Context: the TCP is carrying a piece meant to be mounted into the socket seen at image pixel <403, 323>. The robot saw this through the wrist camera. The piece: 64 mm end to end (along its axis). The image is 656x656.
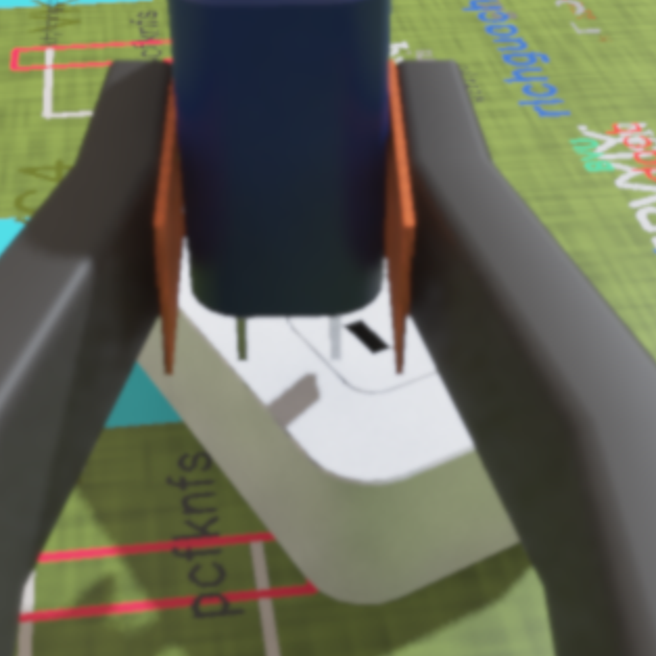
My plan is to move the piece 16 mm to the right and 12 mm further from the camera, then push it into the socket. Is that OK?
No. Swing the piece's tail end 7° further from the camera, pivoting on its lower end. Turn it 30° anticlockwise, as seen from its tail end. Then make that move, and push it straight in.
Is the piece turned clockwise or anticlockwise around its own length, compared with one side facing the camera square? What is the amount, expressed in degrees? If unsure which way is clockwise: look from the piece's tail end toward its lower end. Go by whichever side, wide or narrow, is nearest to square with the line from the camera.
Clockwise, 1°
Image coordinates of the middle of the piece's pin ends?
(289, 346)
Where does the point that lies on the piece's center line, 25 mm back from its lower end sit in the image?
(285, 205)
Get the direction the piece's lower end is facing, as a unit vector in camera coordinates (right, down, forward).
[0.02, 0.82, 0.57]
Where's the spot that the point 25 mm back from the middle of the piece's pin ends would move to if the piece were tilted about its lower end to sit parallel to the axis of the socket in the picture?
(289, 191)
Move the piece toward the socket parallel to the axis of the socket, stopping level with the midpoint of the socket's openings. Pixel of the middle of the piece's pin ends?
(289, 369)
